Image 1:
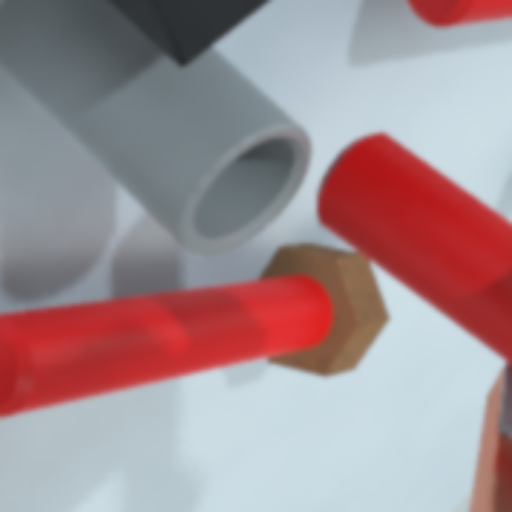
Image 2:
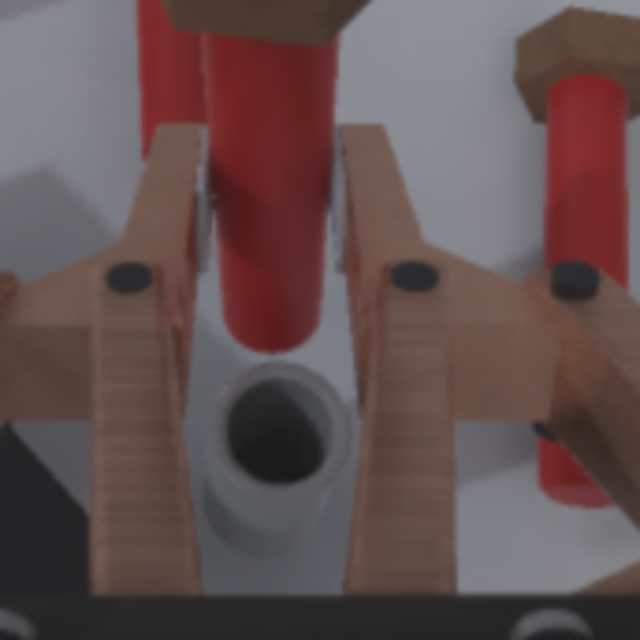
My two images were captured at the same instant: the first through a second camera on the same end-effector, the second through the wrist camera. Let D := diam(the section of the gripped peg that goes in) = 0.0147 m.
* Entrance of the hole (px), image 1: [250, 193]
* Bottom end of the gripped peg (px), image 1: [346, 173]
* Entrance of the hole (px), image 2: [280, 428]
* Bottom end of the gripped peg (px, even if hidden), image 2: [271, 313]
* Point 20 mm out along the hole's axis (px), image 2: [294, 379]
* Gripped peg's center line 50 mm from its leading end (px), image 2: [271, 109]
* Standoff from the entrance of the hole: 0.8 mm
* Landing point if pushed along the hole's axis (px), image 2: [271, 315]
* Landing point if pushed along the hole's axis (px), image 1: [342, 169]

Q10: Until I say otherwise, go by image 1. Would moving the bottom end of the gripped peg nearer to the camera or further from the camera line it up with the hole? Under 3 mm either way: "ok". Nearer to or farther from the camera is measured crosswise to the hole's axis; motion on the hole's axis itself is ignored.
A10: Nearer

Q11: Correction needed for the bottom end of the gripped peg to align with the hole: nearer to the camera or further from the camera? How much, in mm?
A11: Nearer, 13.7 mm

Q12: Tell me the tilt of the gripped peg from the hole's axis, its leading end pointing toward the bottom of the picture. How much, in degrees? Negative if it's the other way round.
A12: 6

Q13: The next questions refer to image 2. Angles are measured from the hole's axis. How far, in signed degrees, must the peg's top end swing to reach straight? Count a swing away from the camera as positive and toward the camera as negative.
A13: -3°
